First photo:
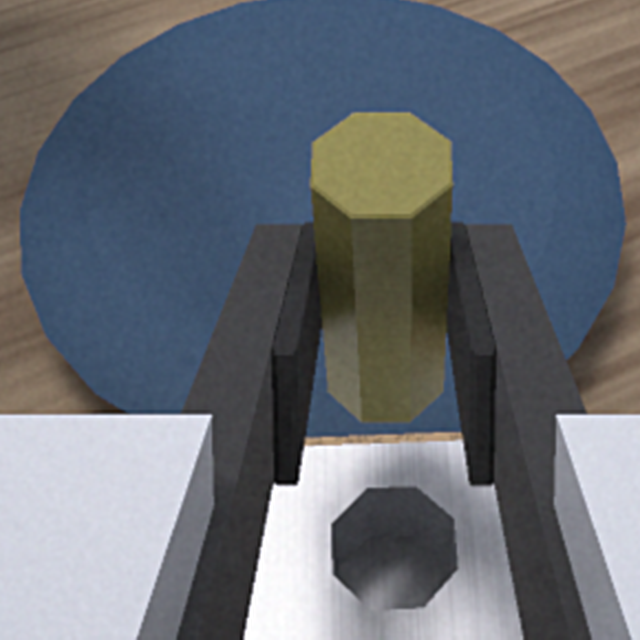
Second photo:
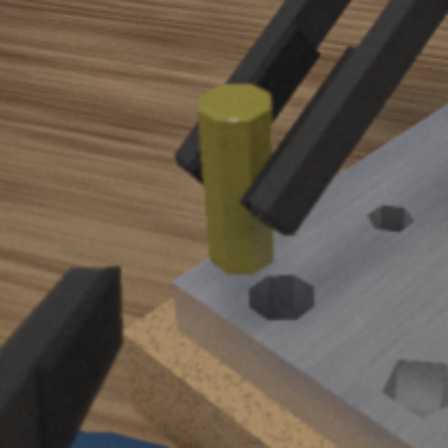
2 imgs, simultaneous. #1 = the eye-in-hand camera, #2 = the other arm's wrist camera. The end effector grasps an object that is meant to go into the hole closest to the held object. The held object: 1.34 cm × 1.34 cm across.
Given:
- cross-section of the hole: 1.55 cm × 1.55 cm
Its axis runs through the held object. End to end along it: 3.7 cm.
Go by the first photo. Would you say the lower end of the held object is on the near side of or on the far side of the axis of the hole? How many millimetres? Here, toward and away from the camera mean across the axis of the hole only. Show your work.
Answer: The first photo: lower end at [385, 372], hole at [394, 545]
The second photo: lower end at [242, 254], hole at [281, 297]
Let g be the gap along the axis, d the offset away from the first photo's camera, and s the offset to the right in the first photo
s ≈ -1.0 mm
In the first photo it looks 19.2 mm out along the axis: 0.4 g + 0.92 d + 0.01 s = 19.2
In the second photo it looks 9.2 mm out along the axis: 0.74 g - 0.46 d + 0.49 s = 9.2
Solving: g = 20.5 mm, d = 12.0 mm
=> 12.0 mm to the far side
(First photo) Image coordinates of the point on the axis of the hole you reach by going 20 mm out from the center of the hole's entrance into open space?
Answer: [394, 469]
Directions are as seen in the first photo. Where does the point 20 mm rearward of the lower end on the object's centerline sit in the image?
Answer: [383, 270]
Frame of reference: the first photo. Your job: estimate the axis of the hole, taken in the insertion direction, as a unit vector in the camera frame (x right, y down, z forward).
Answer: [0.00, 0.69, 0.72]
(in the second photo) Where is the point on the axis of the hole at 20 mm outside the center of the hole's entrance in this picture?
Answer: [280, 229]
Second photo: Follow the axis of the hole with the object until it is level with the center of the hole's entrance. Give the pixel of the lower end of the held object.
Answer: [246, 325]
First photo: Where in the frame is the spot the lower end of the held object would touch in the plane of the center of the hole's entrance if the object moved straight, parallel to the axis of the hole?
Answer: [386, 455]
